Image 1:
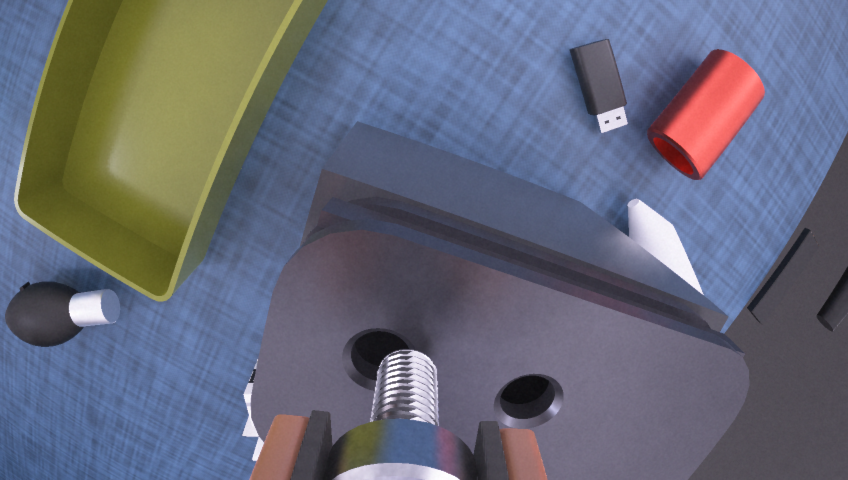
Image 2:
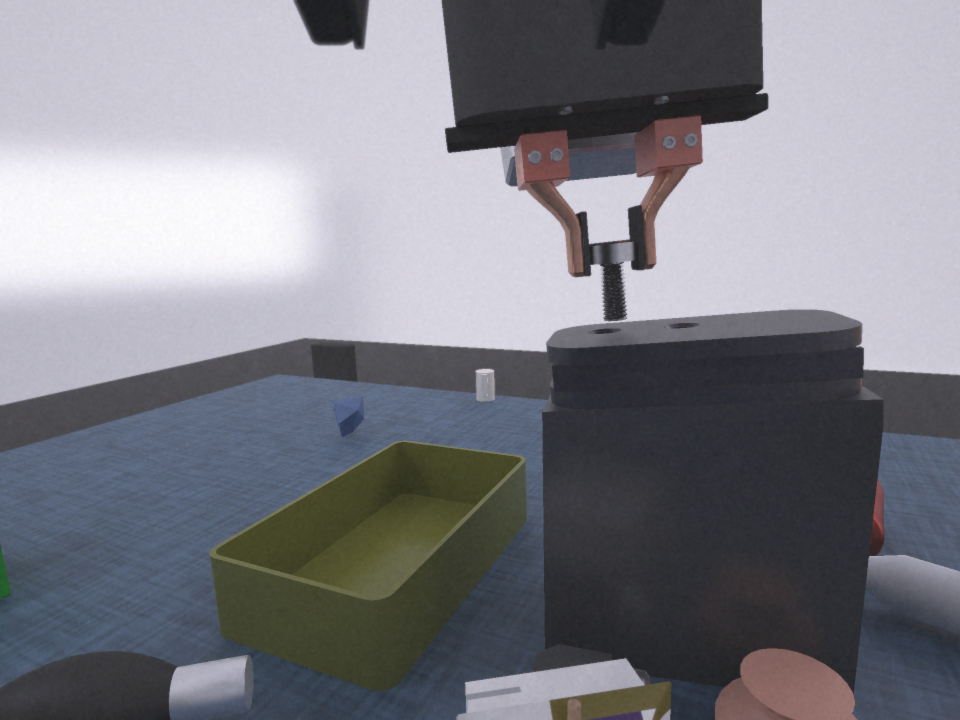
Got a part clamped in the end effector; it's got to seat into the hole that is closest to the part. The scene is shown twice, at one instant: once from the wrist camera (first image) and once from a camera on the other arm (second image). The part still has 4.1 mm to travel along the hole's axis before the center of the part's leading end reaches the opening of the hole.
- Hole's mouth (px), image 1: (380, 361)
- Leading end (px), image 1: (407, 372)
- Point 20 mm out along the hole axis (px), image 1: (368, 438)
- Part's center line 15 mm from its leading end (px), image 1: (403, 431)
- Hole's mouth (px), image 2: (604, 331)
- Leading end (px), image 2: (615, 319)
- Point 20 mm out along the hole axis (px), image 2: (601, 281)
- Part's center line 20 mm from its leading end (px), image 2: (612, 269)
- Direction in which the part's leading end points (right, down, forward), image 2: [0.11, 0.98, 0.18]
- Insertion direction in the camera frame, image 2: [0.11, 0.98, 0.18]
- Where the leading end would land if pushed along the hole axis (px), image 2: (616, 329)
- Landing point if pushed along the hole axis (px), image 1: (408, 358)

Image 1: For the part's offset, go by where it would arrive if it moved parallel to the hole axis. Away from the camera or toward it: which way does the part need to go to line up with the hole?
away
